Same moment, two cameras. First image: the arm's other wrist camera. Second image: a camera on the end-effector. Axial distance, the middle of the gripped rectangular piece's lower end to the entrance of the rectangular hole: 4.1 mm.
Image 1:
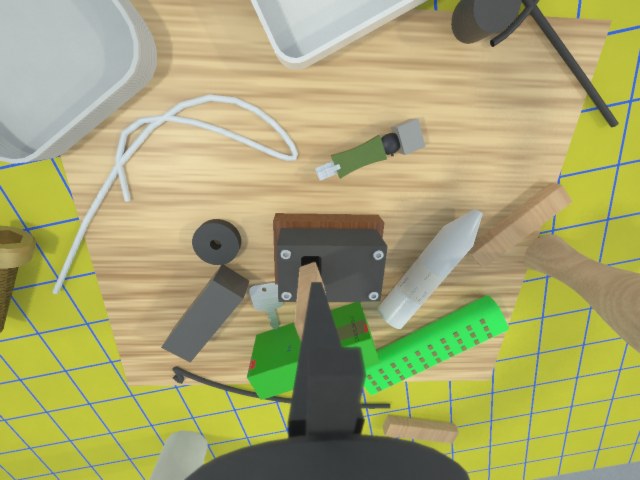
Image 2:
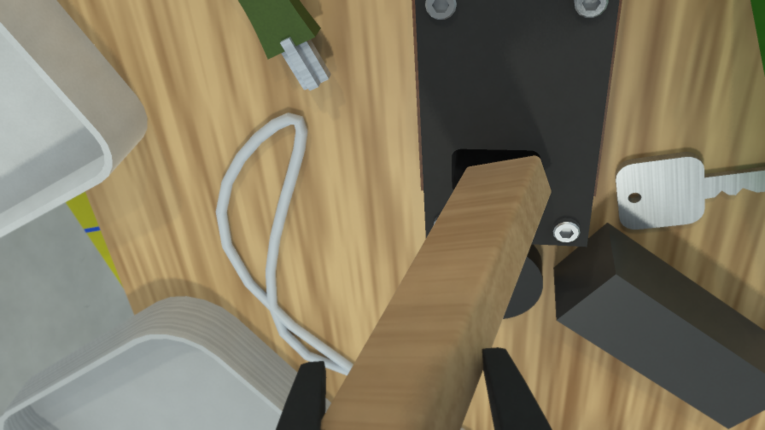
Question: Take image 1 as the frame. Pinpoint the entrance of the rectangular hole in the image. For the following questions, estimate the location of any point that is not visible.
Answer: [311, 270]

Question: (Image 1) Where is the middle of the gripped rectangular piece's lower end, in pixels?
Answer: [312, 278]

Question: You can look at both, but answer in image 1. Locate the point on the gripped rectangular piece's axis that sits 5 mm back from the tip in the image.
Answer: [312, 280]

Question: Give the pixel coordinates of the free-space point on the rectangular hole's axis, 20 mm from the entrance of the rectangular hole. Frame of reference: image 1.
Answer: [311, 287]

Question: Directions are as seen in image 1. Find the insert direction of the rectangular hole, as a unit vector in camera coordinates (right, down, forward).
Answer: [-0.05, -0.38, 0.92]

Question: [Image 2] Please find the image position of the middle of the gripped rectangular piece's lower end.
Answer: [507, 180]

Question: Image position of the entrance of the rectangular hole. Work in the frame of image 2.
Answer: [495, 173]

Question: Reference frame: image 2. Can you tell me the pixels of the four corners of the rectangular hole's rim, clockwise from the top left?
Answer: [451, 148], [541, 150], [537, 197], [452, 194]

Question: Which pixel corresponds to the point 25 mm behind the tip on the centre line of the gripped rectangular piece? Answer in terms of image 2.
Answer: [476, 245]

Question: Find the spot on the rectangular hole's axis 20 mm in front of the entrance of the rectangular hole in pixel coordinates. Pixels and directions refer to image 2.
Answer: [492, 223]

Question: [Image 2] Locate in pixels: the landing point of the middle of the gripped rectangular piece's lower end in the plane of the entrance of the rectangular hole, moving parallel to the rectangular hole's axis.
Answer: [508, 171]

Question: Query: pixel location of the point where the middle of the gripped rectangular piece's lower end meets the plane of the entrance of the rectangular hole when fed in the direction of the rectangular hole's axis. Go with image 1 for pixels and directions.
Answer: [311, 274]

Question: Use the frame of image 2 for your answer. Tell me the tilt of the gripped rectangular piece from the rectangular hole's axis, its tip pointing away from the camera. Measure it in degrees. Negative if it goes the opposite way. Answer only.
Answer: -1

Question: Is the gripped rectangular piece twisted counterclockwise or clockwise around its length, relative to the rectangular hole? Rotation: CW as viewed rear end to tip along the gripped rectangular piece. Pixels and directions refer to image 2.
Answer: Counterclockwise

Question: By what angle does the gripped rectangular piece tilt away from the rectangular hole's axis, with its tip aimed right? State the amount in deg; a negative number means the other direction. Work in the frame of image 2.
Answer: 13

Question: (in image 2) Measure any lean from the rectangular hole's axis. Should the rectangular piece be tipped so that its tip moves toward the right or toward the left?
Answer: Its tip should move toward the left.

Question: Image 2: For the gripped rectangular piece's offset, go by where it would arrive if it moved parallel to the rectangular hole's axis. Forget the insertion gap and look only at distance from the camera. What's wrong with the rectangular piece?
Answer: Too close to the camera.

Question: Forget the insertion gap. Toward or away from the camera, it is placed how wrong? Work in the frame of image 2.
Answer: Too much toward the camera

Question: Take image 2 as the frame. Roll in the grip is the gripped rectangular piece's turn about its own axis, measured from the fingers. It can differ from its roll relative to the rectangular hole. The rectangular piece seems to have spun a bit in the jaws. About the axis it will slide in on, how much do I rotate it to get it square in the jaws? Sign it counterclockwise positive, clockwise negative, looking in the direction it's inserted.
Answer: -20°

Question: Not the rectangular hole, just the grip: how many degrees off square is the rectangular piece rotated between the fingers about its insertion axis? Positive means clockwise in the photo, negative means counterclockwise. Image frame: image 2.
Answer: -20°
